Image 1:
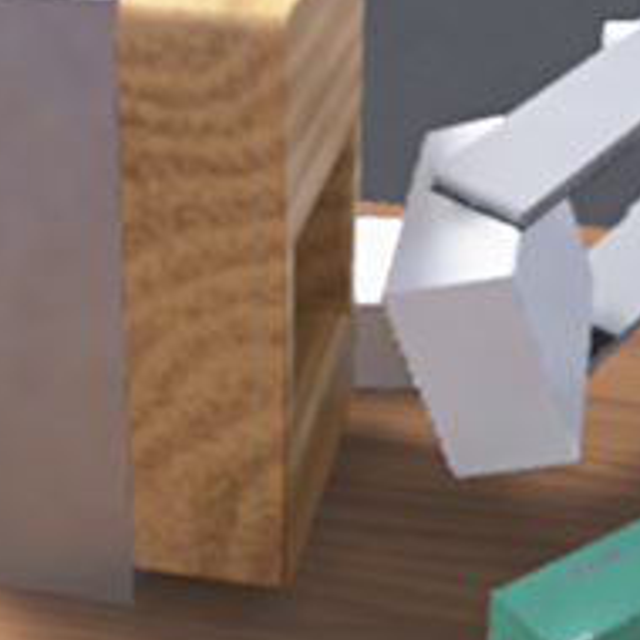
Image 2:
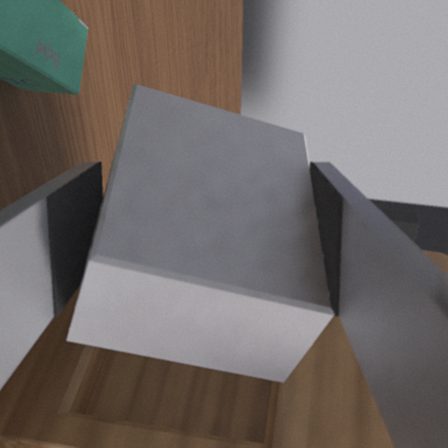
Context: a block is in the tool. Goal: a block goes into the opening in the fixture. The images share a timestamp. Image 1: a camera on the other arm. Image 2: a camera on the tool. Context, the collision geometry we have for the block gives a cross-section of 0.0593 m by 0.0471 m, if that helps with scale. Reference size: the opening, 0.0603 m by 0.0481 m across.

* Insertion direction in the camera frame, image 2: [0.00, 0.76, 0.65]
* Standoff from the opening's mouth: 2.5 cm
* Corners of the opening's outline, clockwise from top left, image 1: (353, 130), (350, 314), (294, 459), (295, 248)
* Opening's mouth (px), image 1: (325, 284)
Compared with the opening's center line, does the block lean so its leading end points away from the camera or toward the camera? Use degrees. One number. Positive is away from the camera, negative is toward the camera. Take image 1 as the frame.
13
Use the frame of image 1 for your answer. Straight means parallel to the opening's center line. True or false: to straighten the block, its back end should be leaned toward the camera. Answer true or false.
false
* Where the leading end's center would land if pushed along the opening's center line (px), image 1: (325, 285)
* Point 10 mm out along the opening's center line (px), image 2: (189, 297)
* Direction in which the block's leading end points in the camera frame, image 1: [-0.93, 0.22, 0.30]
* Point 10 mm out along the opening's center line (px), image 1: (370, 289)
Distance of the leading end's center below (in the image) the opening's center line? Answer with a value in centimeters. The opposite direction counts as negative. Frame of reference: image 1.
0.0
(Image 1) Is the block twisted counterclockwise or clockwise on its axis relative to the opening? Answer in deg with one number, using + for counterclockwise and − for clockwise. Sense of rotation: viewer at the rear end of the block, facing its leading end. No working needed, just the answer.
9
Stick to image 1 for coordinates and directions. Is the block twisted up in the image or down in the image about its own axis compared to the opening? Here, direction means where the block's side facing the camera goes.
Down
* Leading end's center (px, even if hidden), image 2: (186, 259)
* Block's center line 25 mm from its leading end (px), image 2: (218, 188)
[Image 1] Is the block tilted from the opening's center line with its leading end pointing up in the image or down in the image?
Down
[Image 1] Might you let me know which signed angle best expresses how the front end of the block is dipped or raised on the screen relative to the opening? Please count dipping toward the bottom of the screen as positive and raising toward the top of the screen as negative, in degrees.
+15°
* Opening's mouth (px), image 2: (191, 319)
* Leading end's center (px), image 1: (437, 297)
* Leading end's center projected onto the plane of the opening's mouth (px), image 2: (191, 319)
